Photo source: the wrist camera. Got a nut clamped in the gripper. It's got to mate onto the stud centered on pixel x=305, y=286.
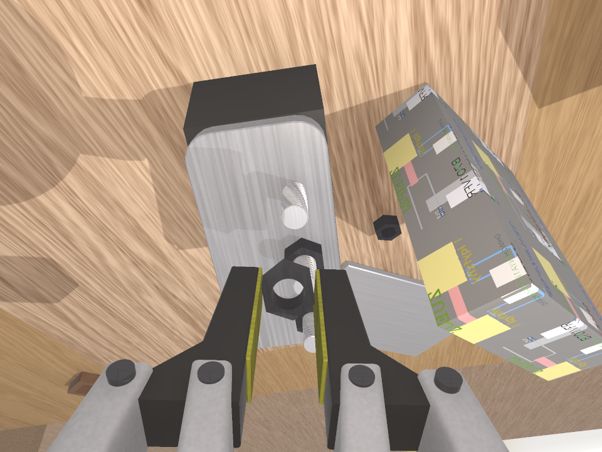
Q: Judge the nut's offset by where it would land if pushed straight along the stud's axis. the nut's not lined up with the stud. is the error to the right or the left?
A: to the left
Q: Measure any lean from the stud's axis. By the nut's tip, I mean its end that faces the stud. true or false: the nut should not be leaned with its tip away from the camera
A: true
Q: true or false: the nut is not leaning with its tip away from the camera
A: false
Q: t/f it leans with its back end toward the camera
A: true
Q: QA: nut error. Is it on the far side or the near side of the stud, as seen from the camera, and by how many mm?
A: Near side, 10 mm
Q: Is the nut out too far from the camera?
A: No
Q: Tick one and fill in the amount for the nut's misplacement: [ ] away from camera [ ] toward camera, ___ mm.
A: Toward camera, 10 mm
